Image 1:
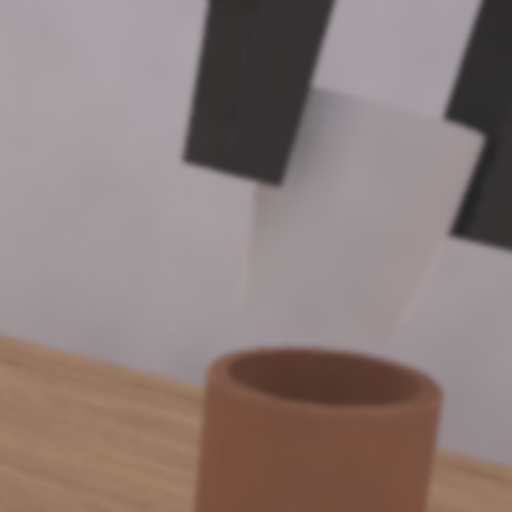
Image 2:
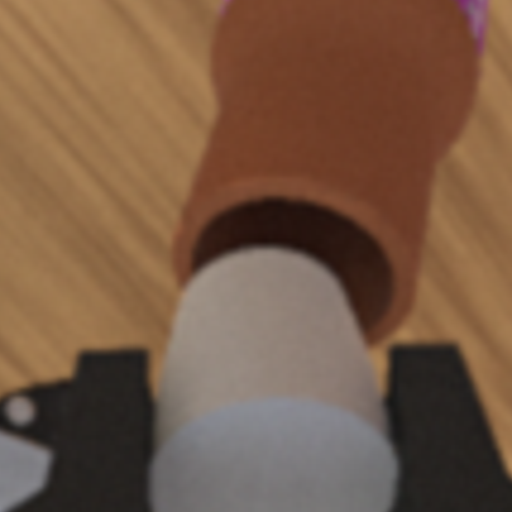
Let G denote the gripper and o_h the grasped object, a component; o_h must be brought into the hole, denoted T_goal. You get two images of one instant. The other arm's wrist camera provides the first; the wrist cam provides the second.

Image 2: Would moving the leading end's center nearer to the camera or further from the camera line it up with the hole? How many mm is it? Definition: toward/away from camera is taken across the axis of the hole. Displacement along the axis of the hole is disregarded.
1 mm nearer

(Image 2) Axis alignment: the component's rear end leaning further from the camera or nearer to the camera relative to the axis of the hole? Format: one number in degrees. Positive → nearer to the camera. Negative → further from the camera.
7

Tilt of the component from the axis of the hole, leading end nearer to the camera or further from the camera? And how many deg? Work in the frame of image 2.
7 degrees further

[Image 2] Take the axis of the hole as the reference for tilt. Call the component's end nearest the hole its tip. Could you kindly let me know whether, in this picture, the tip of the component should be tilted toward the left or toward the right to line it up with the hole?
The tip should be tilted toward the right.
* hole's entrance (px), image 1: (324, 377)
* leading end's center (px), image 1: (314, 326)
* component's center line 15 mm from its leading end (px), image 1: (355, 191)
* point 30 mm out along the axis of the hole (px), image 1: (358, 99)
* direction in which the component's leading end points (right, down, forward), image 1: [-0.26, 0.94, 0.23]
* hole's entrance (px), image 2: (292, 276)
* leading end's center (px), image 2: (262, 315)
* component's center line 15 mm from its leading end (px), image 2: (269, 419)
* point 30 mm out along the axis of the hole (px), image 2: (233, 505)
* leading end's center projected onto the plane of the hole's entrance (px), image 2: (273, 276)
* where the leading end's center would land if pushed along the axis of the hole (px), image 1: (308, 378)

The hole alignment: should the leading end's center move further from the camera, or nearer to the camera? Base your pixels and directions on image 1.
further

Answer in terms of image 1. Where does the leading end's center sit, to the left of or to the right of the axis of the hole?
left

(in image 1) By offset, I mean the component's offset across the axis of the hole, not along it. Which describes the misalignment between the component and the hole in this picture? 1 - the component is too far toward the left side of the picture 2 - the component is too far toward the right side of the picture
1
